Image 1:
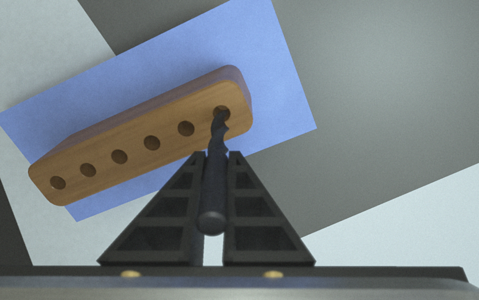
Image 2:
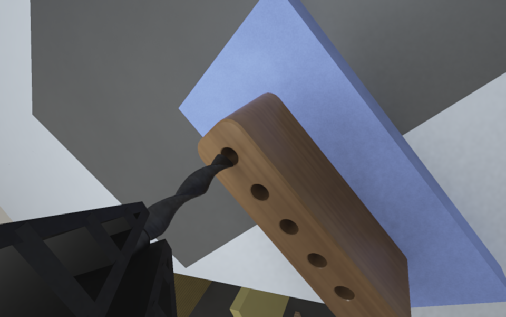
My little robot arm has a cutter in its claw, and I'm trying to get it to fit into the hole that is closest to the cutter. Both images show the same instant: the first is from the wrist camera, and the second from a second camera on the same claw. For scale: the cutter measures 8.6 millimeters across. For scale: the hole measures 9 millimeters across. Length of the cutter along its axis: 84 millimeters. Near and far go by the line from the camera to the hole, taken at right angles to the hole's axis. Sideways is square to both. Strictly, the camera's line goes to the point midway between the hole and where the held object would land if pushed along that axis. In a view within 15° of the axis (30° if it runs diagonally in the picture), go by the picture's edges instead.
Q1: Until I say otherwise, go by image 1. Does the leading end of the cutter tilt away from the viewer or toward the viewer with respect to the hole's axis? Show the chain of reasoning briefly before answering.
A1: If it were straight, the cutter would be seen about 19° from end-on
It's seen about 21° from end-on
Its back end leans 21 - 19 = 2° away from the viewer, so its leading end points toward the viewer
=> Toward
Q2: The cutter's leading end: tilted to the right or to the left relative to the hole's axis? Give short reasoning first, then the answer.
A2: Leading end at (221, 116)
50 mm back along its center line: (216, 164)
If it were straight, that would be at (212, 160)
The difference has a component of 5.2 px to the right
At about 2.74 px/mm, that's 5.2 / 2.74 = 1.9 mm
Its back end leans asin(1.9 / 50) = 2° that way, so its leading end points to the left
=> Left
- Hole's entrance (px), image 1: (221, 113)
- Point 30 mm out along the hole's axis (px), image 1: (217, 136)
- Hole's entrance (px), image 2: (229, 156)
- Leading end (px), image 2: (225, 160)
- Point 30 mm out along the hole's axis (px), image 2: (184, 196)
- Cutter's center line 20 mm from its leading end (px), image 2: (197, 184)
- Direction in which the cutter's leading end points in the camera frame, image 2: [0.42, -0.43, 0.80]
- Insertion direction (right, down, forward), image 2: [0.44, -0.46, 0.77]
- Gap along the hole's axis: 3.3 mm
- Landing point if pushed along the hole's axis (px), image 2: (229, 157)
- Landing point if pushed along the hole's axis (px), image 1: (221, 114)
